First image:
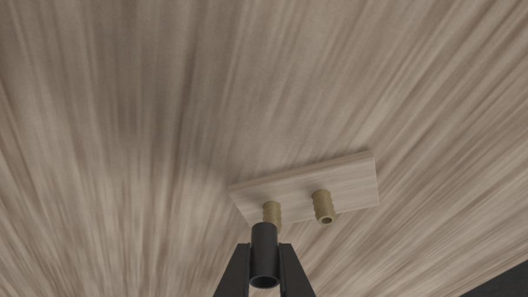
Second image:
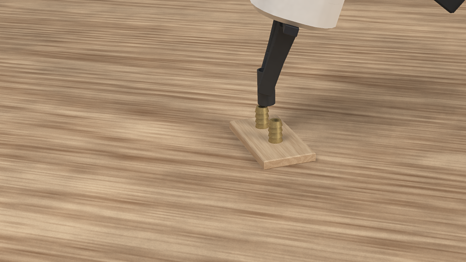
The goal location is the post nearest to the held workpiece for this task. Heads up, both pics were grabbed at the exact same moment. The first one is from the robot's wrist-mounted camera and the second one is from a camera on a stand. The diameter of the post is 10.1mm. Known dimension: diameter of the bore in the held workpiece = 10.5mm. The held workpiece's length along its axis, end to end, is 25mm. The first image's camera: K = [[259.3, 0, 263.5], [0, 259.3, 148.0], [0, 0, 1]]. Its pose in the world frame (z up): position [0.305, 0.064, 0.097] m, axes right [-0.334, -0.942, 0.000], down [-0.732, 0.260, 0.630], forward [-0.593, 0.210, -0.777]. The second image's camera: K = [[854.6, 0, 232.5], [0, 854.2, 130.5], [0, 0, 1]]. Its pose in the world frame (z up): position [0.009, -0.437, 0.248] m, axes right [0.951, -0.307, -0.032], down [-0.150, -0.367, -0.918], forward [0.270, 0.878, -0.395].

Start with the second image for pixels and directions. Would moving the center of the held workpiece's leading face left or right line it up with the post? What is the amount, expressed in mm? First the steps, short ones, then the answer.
Leading end at (266, 103), post at (261, 106)
Gap along the axis ≈ 0.8 mm
Pushed straight on, it lands at (266, 104)
Its miss has a component of 4.8 px right
Scale that way ≈ 1.4 px/mm
Offset = 4.8 / 1.4 = 3.4 mm
Answer: 3.4 mm left

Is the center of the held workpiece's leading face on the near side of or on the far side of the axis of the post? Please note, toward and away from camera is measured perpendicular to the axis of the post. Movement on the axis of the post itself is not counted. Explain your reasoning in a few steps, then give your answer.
The second image: leading end at (266, 103), post at (261, 106)
The first image: leading end at (264, 229), post at (272, 231)
Let g be the gap along the axis, d the offset away from the second image's camera, and s the offset to the right in the second image
s ≈ 3.4 mm
In the second image it looks 2.3 mm out along the axis: 0.93 g + 0.37 d = 2.3
In the first image it looks -4.0 mm across the axis (right is positive): -1.0 d + 0.04 s = -4.0
Solving: g = 0.8 mm, d = 4.1 mm
Answer: Far side

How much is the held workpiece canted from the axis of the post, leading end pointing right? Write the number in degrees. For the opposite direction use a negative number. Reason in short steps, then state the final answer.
Leading end at (266, 103)
10 mm back along its center line: (266, 90)
If it were straight, that would be at (266, 90)
The difference has a component of 0.0 px right
At about 1.4 px/mm, that's 0.0 / 1.4 = 0.0 mm
Its tail end leans asin(0.0 / 10) = 0° that way
Answer: 0

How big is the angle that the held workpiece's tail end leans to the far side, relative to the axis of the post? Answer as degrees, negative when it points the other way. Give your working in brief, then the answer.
If it were straight, the held workpiece would be seen about 69° from end-on
It's seen about 69° from end-on
Its tail end leans 69 - 69 = 0°
Answer: 0
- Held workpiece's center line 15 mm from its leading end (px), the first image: (264, 258)
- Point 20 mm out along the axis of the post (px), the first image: (273, 271)
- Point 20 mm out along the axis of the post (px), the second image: (261, 80)
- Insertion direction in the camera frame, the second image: [0.03, 0.92, 0.40]
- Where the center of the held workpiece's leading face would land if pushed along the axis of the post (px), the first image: (264, 227)
